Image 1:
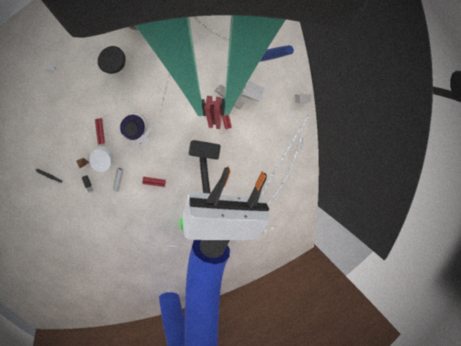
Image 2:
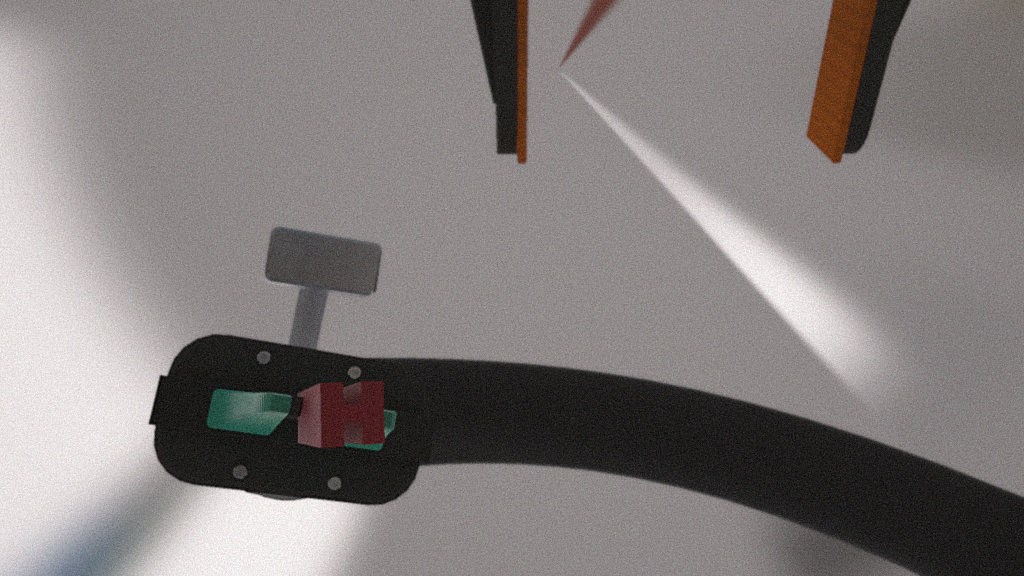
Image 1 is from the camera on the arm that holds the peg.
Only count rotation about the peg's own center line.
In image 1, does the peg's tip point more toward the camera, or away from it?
away

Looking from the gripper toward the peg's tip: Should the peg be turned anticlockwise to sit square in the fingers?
yes

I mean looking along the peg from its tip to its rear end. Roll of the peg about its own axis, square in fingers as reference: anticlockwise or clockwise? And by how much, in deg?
anticlockwise, 12°
